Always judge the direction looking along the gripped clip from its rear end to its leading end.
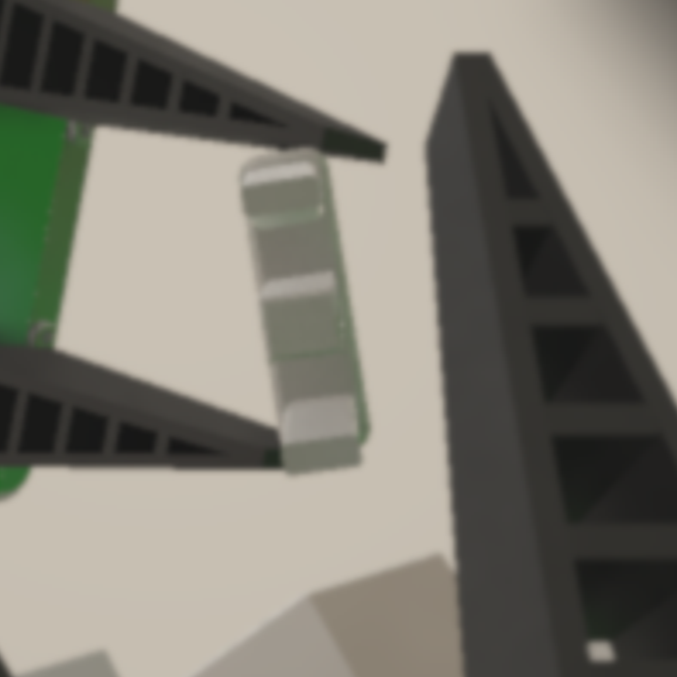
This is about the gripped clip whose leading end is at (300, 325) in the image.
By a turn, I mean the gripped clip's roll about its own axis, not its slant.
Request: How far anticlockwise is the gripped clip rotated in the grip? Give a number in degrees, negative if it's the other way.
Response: -19
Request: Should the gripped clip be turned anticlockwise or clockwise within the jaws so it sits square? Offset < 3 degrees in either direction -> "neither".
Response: Anticlockwise
